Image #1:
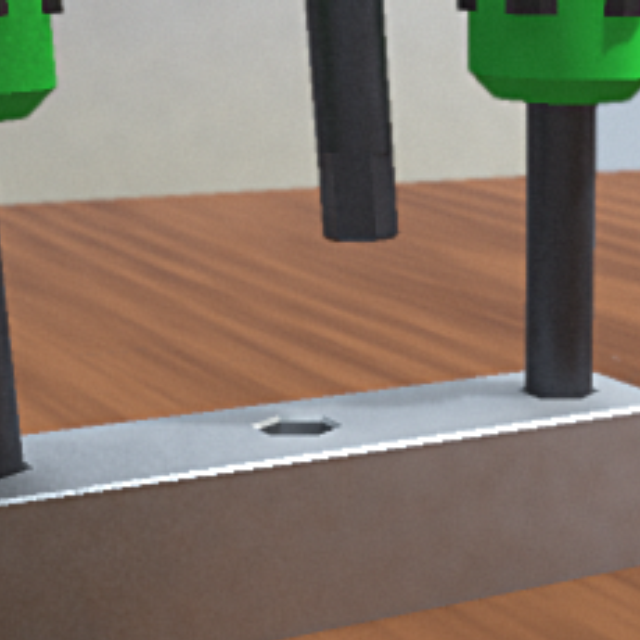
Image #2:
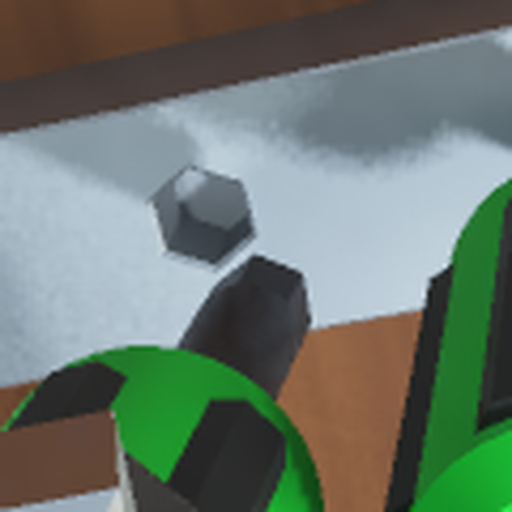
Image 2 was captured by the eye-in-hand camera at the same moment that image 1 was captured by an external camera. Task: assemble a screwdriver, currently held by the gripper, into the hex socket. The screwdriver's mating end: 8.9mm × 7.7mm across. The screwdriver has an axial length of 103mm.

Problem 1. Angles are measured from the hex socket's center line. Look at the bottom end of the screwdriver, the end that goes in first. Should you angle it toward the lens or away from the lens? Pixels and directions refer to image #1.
away
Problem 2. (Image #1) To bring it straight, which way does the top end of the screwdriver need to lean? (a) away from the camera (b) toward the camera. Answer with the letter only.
b
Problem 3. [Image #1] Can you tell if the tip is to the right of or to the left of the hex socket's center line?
right
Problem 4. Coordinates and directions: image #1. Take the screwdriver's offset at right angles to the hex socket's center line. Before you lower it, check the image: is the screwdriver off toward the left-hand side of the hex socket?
No
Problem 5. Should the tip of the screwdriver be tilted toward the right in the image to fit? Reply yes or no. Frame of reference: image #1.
no
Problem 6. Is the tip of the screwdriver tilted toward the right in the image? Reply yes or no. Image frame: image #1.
yes
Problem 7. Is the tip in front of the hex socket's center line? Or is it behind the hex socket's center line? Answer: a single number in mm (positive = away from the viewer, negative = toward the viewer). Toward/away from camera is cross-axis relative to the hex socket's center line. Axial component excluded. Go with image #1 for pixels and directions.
2.2
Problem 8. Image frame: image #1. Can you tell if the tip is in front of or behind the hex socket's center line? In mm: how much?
2.2 mm behind
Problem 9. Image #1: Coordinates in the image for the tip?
[361, 239]
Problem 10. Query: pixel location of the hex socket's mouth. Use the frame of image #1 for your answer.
[297, 425]
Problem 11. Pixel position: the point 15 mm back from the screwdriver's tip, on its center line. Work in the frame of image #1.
[351, 106]
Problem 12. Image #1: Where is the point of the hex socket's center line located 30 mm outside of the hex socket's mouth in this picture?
[285, 168]
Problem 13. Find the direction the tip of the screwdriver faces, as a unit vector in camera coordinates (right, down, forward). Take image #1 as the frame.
[0.03, 0.95, 0.32]
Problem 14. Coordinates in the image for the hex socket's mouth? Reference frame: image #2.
[201, 219]
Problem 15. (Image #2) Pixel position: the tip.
[264, 301]
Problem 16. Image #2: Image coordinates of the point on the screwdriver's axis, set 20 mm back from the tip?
[226, 372]
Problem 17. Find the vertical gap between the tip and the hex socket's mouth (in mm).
21.7
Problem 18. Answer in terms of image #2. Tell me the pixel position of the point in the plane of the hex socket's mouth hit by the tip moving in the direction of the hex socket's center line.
[293, 218]
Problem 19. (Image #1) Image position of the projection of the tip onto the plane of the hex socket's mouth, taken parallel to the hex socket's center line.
[366, 419]
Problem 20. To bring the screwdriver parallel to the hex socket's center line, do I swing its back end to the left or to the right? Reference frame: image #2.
right
